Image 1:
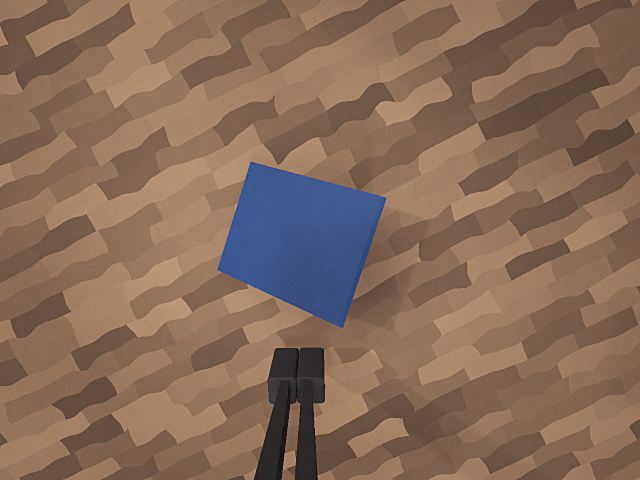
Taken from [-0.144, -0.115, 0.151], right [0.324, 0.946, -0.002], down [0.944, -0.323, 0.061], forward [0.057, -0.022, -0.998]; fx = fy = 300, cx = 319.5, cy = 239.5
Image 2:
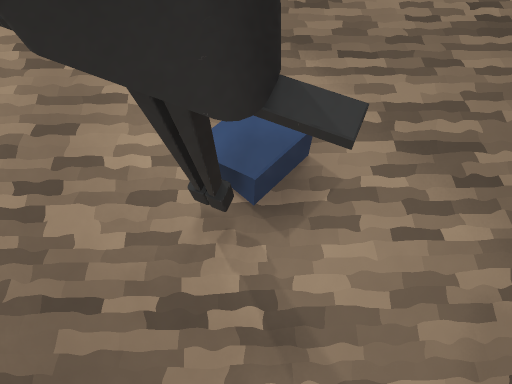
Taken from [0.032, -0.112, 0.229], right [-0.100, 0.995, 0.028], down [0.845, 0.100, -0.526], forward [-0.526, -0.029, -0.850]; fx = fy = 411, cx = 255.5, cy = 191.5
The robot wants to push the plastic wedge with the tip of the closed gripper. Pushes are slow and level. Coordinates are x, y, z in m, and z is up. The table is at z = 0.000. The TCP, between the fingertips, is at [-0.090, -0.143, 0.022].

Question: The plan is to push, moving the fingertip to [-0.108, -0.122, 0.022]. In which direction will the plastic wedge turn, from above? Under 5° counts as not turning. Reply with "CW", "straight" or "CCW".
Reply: CCW

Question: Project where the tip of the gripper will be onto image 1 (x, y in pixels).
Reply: [331, 305]

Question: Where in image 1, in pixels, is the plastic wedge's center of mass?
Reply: [311, 242]

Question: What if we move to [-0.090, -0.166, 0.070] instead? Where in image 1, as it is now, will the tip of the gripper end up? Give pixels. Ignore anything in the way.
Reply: [211, 462]
